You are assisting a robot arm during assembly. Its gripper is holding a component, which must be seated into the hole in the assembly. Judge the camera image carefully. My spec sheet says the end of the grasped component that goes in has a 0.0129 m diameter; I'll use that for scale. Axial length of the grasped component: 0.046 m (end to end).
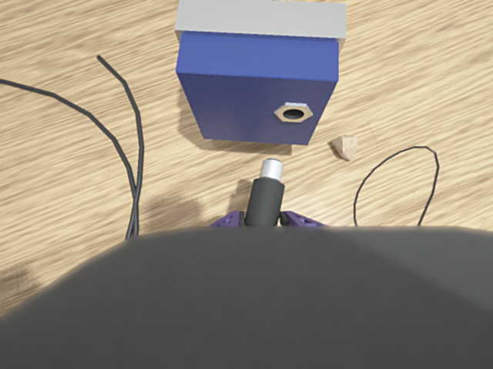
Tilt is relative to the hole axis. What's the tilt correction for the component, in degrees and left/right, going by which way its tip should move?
8° left
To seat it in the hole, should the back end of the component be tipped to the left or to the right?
right
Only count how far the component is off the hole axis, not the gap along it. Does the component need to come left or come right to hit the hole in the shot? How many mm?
Right, 10.2 mm
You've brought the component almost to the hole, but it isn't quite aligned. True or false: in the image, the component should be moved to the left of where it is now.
False
